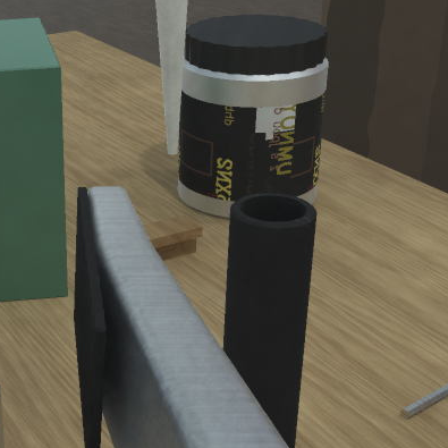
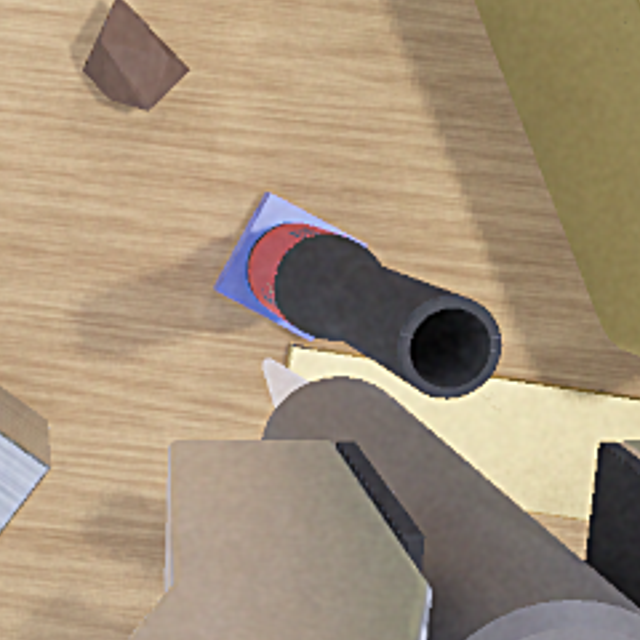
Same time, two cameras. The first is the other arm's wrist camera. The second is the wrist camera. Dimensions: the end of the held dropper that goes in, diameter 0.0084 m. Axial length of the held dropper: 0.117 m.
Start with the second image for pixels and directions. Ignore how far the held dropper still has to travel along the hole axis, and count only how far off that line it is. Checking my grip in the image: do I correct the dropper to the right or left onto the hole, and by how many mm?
Right, 24 mm
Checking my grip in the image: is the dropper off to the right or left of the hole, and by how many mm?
Left, 24 mm
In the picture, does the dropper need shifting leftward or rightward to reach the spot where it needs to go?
It needs shifting rightward.
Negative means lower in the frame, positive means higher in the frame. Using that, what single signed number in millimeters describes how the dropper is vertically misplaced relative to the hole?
-2 mm
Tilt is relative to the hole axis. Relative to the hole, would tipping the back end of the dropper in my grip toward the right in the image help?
Yes
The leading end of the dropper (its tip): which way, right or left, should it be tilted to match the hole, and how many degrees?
Left, 2°
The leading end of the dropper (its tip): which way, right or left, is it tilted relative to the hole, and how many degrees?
Right, 2°
